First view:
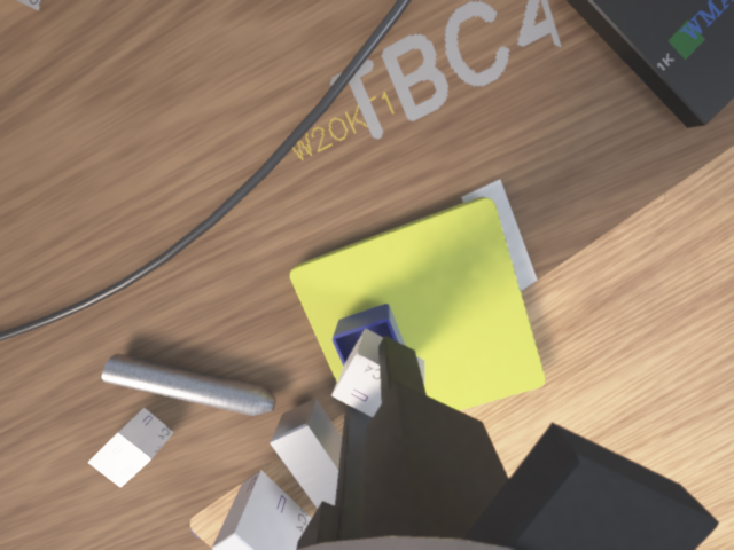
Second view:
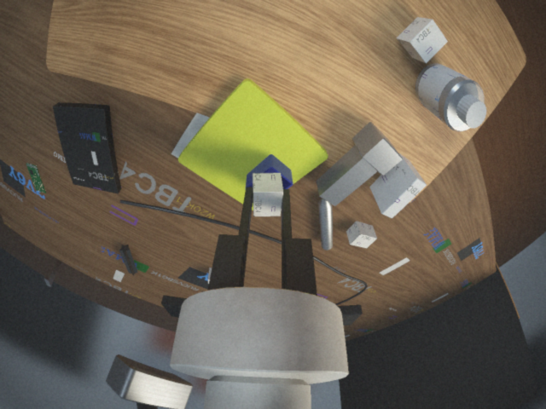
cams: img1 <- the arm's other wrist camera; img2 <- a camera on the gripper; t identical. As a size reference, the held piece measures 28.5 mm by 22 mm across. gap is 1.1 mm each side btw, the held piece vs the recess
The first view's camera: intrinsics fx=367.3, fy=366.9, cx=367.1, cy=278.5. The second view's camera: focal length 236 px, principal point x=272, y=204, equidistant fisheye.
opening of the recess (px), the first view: x=372, y=360
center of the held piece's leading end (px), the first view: x=383, y=363
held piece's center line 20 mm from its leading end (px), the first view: x=377, y=390
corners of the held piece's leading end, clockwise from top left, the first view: x=365, y=328, x=424, y=359, x=399, y=397, x=342, y=367
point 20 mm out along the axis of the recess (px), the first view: x=370, y=385
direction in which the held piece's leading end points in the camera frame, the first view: [0.14, -0.30, 0.94]
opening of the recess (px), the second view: x=268, y=186
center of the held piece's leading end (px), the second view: x=266, y=185
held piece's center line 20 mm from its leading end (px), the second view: x=267, y=203
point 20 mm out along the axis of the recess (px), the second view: x=269, y=202
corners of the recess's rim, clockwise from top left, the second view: x=246, y=188, x=271, y=168, x=291, y=184, x=266, y=202
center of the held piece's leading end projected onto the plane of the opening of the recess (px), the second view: x=266, y=183
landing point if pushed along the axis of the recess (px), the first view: x=383, y=359
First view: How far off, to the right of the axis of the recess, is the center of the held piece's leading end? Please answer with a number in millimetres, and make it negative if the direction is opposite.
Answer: 4
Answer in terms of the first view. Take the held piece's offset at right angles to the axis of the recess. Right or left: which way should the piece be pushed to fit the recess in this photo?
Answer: It should be pushed to the left.
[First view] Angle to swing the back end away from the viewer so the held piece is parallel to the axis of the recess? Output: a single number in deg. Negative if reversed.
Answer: -2
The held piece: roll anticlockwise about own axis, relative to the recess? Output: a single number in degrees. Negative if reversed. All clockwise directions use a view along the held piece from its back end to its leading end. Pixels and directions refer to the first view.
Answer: 42
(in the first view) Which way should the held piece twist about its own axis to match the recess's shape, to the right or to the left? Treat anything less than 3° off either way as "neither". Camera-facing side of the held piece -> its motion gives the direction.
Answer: right
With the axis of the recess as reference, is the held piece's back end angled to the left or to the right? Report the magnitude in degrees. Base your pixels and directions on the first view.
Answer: left, 5°
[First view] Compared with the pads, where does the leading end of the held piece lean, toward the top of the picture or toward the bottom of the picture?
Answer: up
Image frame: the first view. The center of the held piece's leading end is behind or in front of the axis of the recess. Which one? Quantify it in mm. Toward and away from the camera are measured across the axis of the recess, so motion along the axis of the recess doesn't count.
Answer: in front, 1 mm
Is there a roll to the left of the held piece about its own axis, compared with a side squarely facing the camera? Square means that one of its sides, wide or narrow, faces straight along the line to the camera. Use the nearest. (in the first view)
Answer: no
